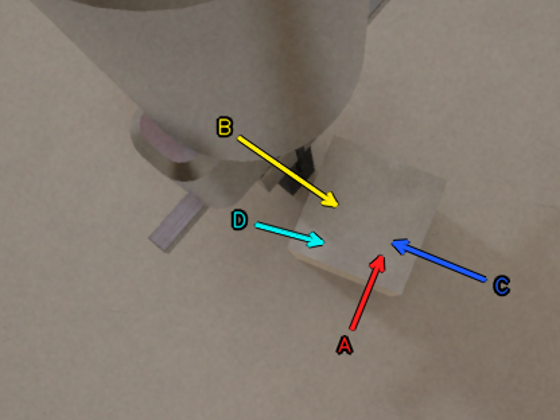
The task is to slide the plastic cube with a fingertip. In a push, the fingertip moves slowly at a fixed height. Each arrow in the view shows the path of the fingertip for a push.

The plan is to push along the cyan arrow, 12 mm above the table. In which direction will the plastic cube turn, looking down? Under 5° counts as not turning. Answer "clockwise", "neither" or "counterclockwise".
counterclockwise
